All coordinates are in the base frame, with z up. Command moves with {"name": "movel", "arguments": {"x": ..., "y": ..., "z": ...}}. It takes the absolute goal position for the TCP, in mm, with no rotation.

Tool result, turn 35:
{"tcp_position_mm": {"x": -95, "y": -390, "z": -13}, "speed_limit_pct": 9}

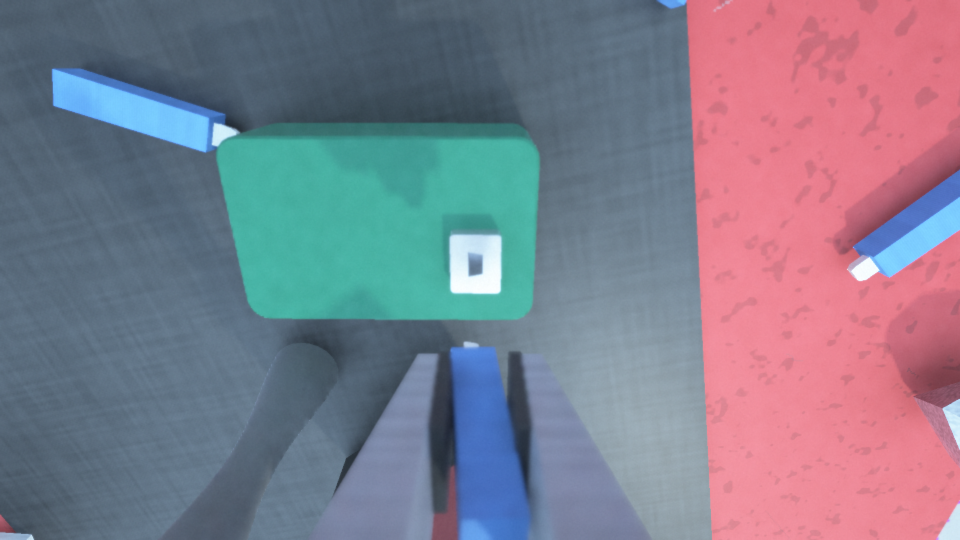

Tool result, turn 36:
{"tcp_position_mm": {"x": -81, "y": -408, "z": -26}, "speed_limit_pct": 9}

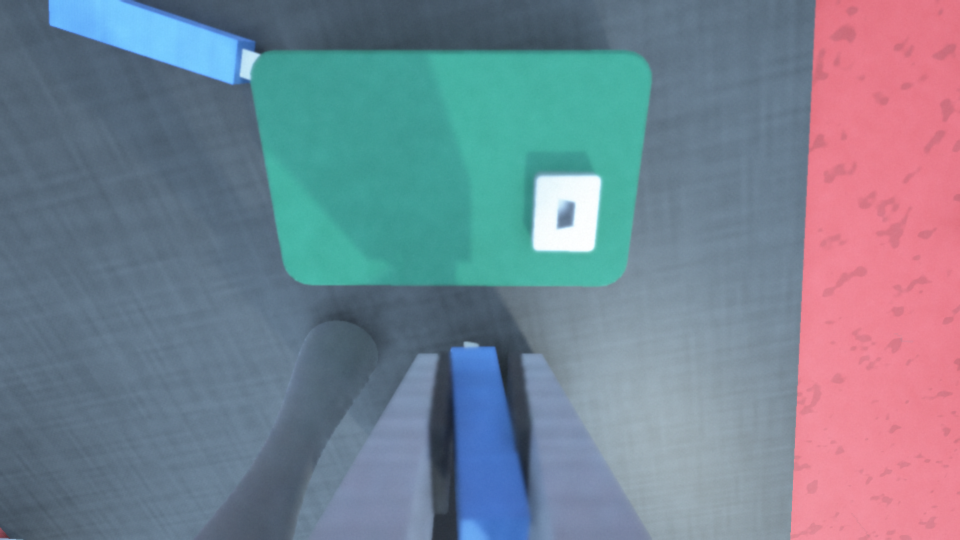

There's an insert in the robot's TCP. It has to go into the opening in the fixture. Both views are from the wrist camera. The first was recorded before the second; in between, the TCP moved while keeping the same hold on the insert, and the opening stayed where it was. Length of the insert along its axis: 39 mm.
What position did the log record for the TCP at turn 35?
{"x": -95, "y": -390, "z": -13}
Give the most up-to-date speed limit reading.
9%
